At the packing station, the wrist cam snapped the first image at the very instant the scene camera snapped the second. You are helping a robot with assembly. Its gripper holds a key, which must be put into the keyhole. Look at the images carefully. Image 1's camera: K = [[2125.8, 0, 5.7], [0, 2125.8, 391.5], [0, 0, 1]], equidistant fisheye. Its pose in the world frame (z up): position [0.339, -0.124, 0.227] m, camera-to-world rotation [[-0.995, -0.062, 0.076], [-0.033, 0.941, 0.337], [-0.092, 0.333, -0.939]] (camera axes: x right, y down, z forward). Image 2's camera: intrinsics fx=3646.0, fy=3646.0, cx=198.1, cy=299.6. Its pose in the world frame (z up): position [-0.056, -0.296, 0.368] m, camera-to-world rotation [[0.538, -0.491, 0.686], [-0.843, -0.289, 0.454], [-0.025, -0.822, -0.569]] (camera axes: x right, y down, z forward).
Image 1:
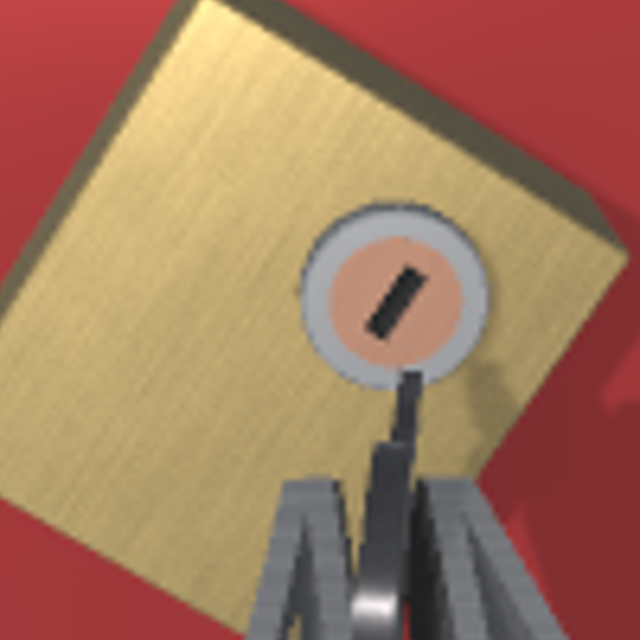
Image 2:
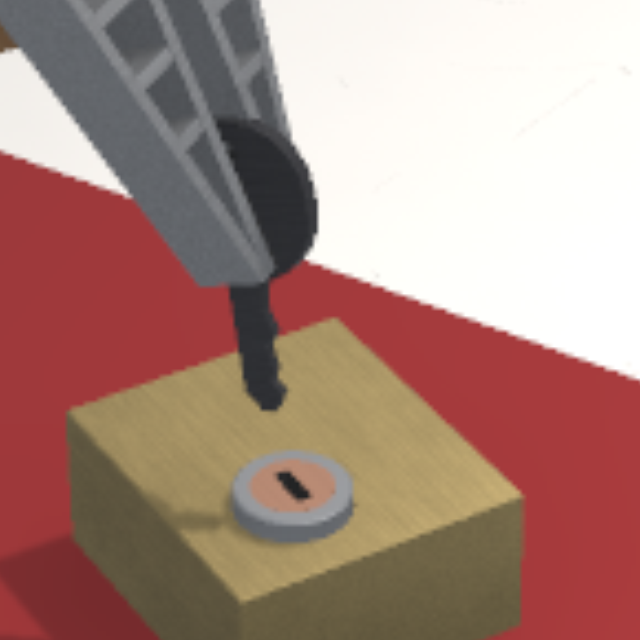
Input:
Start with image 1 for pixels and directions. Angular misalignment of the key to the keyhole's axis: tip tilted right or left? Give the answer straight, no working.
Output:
right
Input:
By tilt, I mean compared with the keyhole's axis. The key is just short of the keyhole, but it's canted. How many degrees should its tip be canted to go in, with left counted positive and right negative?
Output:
+11.8°
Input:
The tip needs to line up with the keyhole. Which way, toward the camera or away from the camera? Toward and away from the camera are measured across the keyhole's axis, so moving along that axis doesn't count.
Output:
toward
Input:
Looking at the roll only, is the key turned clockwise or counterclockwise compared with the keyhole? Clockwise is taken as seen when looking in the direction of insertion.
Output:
counterclockwise
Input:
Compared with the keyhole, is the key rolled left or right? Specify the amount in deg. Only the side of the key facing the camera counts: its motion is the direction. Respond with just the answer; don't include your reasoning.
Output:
31.2° left
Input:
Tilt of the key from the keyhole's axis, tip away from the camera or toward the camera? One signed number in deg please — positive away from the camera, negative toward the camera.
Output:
-10.7
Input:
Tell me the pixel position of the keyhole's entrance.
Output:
[395, 302]
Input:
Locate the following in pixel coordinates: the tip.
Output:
[411, 380]
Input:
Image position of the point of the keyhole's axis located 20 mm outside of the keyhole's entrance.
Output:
[414, 369]
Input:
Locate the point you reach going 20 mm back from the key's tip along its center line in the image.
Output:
[394, 507]
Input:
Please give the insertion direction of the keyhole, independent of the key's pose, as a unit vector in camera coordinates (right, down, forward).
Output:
[0.09, -0.33, 0.94]
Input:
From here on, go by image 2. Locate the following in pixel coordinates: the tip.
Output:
[271, 408]
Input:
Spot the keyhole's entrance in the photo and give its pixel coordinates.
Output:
[292, 486]
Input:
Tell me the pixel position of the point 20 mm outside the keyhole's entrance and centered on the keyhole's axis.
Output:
[291, 379]
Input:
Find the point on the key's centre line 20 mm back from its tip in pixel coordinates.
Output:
[251, 285]
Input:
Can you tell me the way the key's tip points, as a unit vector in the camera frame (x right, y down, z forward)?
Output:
[0.16, 0.92, 0.35]
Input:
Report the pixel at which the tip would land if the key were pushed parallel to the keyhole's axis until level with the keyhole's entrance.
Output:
[273, 481]
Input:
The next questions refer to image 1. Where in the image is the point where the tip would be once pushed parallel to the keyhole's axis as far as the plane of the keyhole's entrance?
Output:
[399, 333]
